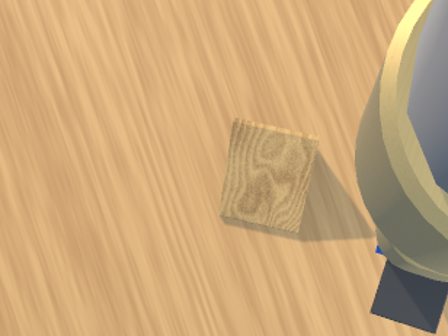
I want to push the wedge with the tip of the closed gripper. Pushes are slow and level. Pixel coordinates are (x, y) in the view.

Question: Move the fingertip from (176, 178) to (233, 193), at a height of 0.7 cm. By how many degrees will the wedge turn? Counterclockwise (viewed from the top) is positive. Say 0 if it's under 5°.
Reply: 11
